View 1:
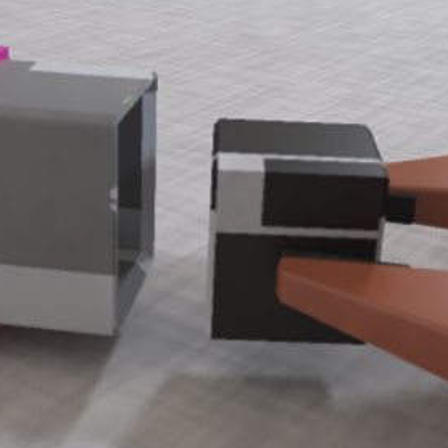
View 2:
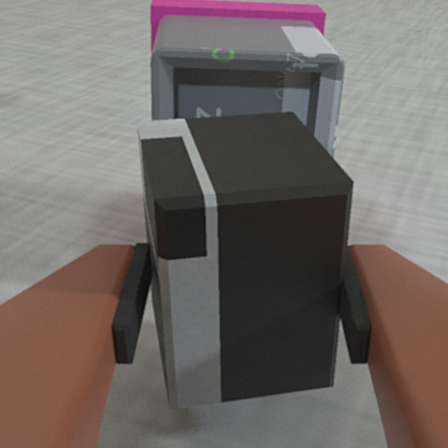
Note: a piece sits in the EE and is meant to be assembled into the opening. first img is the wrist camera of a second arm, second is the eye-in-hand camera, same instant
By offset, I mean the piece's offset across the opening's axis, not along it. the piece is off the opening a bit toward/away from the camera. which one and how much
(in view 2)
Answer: away, 1 mm

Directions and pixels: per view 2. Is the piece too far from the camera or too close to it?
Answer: Too far from the camera, by 1 mm.

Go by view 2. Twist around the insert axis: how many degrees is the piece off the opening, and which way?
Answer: 3°, counterclockwise

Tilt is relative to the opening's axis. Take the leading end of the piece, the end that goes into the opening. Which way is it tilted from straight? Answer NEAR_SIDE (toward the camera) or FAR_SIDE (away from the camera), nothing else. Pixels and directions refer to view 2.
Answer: NEAR_SIDE

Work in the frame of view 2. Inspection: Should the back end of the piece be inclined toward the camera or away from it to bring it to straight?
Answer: The back end should be inclined 2° toward the camera.

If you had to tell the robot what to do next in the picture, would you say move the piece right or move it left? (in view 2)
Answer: I'd say move it right.

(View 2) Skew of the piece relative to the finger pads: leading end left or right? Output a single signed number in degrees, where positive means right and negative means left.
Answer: -12
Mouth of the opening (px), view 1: (138, 198)
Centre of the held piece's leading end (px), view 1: (209, 225)
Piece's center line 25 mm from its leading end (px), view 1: (366, 231)
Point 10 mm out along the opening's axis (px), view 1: (198, 203)
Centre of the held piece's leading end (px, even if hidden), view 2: (217, 209)
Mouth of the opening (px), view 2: (243, 167)
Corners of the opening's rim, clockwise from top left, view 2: (172, 70), (323, 75), (303, 250), (173, 248)
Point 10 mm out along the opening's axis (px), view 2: (247, 193)
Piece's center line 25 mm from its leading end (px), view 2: (255, 305)
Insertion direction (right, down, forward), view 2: [-0.06, -0.51, 0.86]
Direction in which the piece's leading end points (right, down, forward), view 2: [-0.20, -0.51, 0.84]
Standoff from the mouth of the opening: 13 mm
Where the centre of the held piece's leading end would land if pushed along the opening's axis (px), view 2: (214, 176)
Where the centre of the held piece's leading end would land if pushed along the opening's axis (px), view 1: (131, 217)

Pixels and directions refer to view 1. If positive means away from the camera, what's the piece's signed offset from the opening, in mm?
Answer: -4 mm

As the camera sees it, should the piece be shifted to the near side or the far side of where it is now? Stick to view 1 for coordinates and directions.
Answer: the far side
